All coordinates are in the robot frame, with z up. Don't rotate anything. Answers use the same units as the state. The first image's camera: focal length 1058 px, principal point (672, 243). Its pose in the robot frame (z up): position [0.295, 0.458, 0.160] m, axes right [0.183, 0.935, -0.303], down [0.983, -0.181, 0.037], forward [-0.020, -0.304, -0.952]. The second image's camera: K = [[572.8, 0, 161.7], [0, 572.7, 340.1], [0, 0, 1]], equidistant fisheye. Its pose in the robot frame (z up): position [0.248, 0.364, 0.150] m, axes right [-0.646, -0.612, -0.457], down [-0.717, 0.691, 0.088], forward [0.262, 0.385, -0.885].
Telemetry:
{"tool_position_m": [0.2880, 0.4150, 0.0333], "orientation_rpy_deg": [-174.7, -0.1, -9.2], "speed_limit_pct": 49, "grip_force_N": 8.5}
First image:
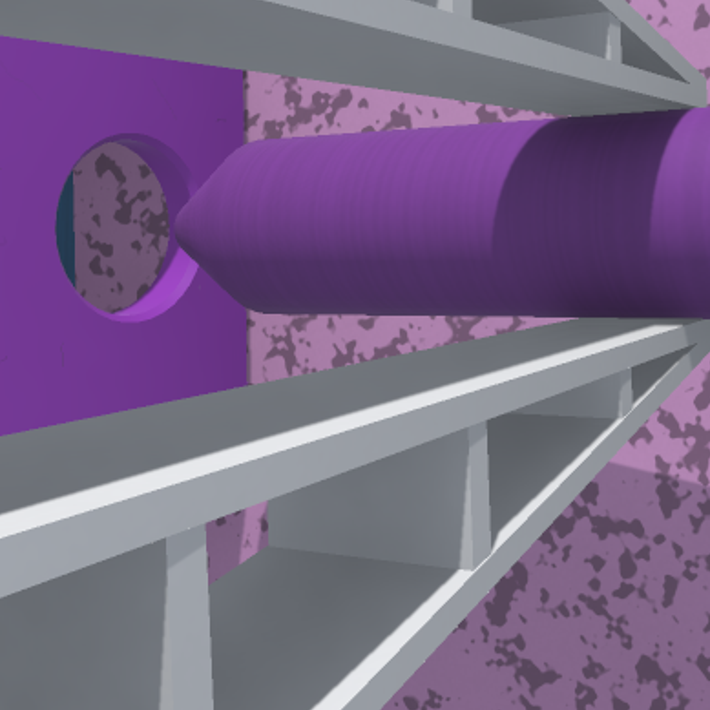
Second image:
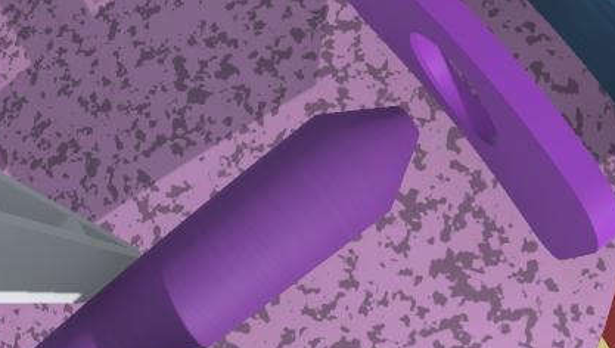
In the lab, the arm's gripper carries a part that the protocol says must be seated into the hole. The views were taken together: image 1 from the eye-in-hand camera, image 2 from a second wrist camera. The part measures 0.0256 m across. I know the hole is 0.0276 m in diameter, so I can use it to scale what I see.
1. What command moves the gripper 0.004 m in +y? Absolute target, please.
[0.2880, 0.4190, 0.0333]
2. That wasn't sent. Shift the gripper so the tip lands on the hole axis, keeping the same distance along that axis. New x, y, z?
[0.2880, 0.4150, 0.0316]
